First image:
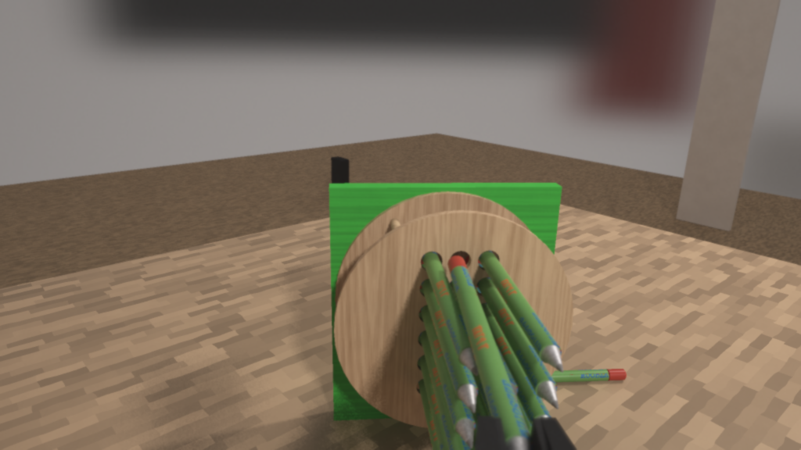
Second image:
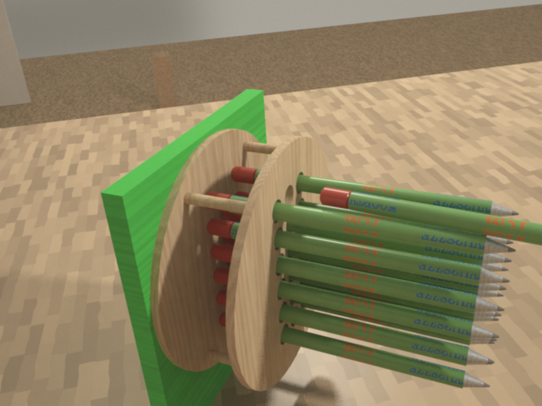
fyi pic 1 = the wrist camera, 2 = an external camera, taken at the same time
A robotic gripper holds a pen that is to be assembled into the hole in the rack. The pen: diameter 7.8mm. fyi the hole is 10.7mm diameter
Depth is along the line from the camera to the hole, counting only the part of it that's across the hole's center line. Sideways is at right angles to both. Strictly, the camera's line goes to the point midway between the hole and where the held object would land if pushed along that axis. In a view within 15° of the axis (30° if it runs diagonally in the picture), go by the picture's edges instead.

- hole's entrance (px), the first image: (460, 261)
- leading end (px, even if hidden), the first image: (455, 262)
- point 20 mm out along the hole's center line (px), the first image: (469, 277)
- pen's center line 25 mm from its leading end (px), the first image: (463, 285)
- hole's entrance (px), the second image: (289, 196)
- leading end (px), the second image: (322, 195)
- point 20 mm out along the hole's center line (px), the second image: (331, 202)
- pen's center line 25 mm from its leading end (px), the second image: (379, 205)
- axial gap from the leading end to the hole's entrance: 18.0 mm
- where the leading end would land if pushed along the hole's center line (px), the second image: (283, 189)
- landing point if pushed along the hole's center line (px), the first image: (448, 248)

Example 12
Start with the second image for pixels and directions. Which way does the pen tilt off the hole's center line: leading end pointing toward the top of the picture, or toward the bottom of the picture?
up

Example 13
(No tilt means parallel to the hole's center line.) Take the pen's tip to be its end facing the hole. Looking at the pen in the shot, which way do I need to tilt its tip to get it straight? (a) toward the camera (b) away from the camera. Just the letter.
a

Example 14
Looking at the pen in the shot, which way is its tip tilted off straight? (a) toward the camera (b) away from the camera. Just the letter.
b

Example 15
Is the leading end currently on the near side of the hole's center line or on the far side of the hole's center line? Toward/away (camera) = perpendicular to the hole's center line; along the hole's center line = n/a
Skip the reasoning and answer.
near side

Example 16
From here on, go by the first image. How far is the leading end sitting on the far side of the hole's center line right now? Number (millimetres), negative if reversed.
-8.6
